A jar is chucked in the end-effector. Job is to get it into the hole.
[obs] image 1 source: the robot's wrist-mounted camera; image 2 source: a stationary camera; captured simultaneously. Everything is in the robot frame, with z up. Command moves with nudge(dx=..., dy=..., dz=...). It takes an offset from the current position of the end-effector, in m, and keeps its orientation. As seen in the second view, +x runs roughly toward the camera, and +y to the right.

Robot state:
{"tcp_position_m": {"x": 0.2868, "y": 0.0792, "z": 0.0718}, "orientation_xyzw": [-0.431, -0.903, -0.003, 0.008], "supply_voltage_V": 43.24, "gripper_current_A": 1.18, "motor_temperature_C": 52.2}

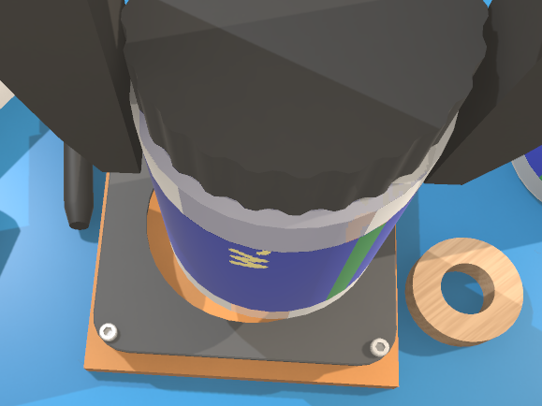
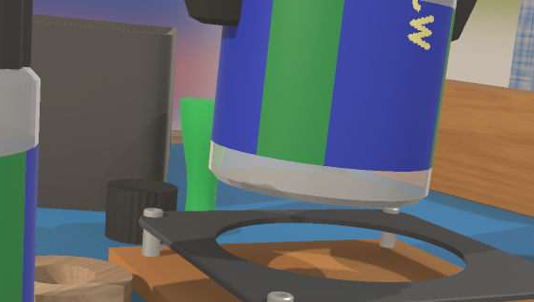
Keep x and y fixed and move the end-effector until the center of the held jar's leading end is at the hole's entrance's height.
nudge(dx=0.0000, dy=0.0000, dz=-0.0149)

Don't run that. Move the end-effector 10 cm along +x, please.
nudge(dx=0.1000, dy=0.0000, dz=0.0000)
